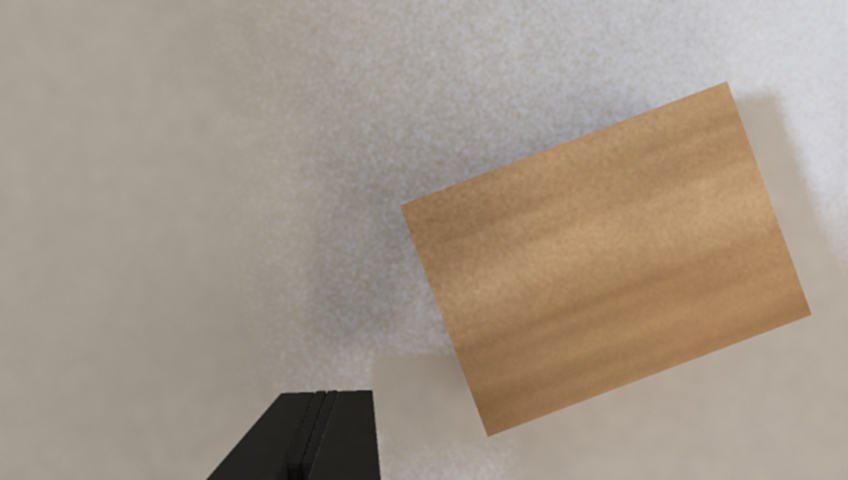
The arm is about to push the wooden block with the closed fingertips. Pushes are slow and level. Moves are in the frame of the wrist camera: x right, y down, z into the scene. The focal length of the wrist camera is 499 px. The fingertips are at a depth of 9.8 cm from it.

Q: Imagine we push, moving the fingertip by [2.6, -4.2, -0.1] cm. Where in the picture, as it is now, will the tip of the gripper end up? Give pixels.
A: [463, 215]

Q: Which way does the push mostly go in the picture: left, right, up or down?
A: up

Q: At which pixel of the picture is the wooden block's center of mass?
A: [583, 256]

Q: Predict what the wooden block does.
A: It slides, and turns clockwise by about 25° (seen from above).
